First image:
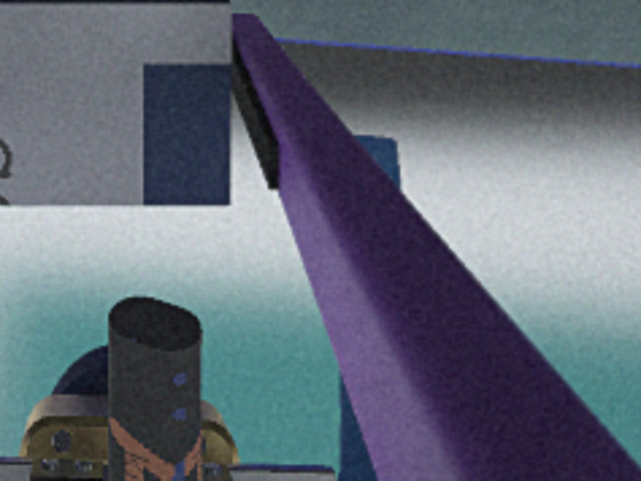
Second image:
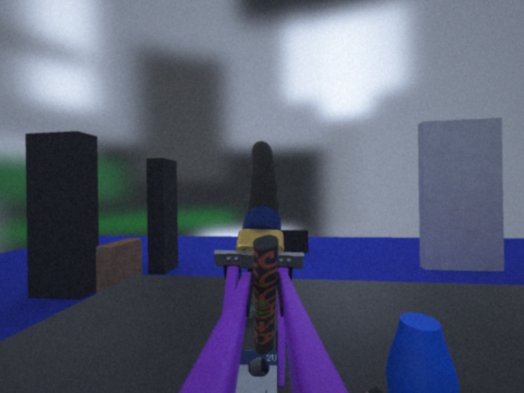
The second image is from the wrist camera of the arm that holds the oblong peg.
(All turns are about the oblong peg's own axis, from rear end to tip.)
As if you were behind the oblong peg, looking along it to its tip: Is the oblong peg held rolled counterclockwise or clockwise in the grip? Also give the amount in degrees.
counterclockwise, 26°

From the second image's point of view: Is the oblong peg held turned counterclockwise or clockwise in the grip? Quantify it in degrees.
counterclockwise, 26°

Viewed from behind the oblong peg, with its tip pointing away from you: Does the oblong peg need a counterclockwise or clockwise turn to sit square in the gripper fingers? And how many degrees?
clockwise, 26°

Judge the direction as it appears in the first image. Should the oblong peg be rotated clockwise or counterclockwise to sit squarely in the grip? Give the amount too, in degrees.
counterclockwise, 26°
